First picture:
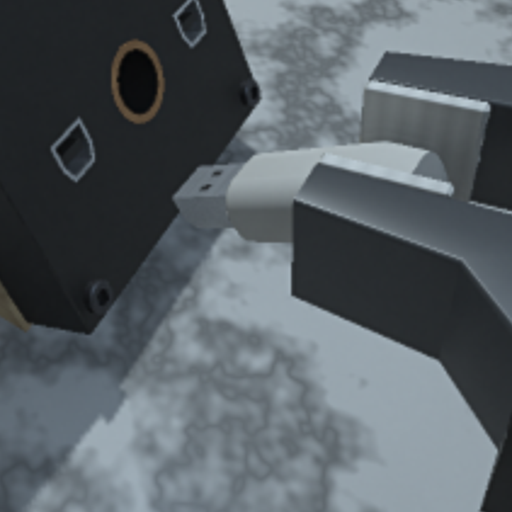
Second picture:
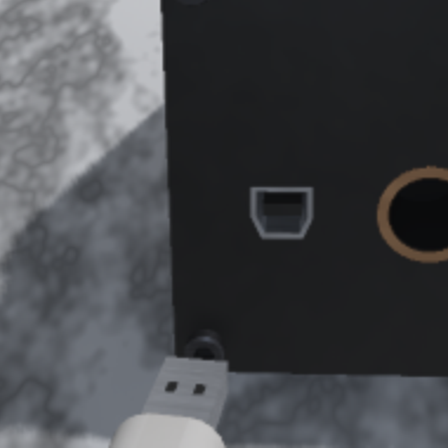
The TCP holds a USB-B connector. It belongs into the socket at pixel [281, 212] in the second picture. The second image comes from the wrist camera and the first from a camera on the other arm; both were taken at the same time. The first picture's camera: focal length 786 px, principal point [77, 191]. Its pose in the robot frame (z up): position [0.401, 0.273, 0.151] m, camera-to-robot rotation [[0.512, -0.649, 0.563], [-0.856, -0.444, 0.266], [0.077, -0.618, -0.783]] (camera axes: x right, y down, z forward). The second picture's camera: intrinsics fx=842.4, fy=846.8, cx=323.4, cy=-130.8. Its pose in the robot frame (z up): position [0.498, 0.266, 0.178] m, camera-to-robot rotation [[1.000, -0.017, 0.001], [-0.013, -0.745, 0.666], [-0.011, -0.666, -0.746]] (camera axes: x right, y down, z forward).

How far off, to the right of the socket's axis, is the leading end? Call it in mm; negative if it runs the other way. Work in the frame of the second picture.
-8.1

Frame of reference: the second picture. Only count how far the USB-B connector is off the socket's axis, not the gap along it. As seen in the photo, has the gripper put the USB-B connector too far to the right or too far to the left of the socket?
It has put it too far to the left.

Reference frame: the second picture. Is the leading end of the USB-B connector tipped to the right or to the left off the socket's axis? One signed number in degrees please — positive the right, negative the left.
6

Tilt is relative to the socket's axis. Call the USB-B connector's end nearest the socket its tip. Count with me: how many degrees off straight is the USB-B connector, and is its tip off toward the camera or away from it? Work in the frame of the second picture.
7 degrees, away from the camera.

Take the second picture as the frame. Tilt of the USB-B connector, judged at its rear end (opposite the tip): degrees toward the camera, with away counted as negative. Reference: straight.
7°

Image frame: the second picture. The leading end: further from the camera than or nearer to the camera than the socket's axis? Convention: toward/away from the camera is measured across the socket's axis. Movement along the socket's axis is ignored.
further

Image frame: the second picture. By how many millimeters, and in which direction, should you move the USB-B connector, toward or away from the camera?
5.1 mm toward the camera
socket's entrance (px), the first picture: [75, 152]
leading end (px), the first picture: [195, 200]
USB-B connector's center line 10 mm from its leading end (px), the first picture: [243, 198]
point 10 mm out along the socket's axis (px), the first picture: [114, 151]
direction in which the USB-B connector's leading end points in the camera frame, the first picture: [-0.61, 0.04, 0.79]
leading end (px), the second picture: [197, 384]
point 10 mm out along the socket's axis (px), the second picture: [277, 252]
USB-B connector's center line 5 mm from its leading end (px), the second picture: [186, 412]
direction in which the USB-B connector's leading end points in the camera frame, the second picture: [0.11, -0.08, 0.99]
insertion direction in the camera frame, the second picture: [0.02, -0.21, 0.98]
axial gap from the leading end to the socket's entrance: 31.1 mm
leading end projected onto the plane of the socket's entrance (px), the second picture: [229, 232]
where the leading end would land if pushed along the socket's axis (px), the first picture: [58, 196]

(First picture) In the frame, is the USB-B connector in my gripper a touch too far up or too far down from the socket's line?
down

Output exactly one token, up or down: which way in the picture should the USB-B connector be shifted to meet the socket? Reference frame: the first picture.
up
